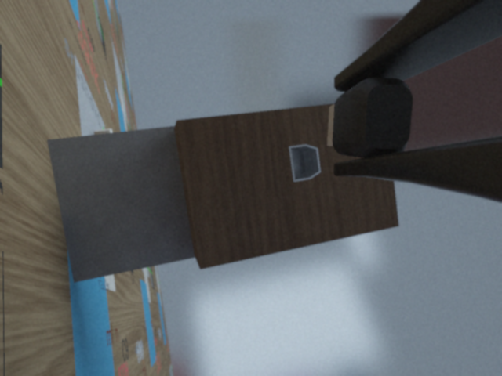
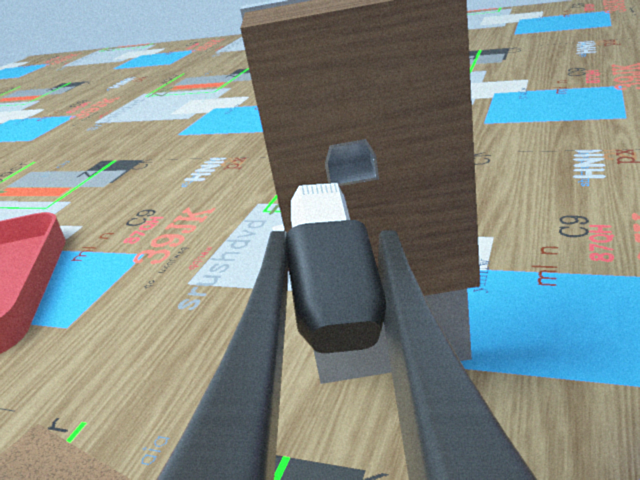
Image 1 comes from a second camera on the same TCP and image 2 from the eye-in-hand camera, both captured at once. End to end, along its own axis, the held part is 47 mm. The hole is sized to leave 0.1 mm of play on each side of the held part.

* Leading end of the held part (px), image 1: (344, 126)
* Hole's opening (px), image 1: (305, 162)
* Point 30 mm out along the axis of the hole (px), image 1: (336, 159)
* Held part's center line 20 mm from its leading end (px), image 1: (358, 123)
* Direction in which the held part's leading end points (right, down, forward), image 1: [0.04, -0.13, 0.99]
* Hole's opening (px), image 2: (350, 163)
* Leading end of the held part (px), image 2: (317, 201)
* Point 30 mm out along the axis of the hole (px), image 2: (361, 202)
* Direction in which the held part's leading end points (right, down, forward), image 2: [-0.14, -0.71, 0.69]
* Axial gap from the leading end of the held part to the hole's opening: 32.1 mm
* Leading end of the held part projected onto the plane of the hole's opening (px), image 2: (312, 159)
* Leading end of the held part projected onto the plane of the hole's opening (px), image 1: (309, 136)

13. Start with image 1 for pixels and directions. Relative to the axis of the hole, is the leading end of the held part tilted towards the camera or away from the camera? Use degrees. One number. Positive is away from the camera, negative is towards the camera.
+17.8

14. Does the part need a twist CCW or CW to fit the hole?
It needs a 9.4° twist CCW.

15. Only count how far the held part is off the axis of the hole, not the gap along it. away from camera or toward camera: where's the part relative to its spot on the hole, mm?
away from camera, 4.1 mm

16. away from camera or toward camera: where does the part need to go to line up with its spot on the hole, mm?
toward camera, 4.1 mm

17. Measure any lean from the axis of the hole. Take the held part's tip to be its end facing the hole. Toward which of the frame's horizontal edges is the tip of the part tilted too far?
Toward the top edge

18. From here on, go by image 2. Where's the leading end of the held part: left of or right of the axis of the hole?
Left

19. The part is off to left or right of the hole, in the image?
Left
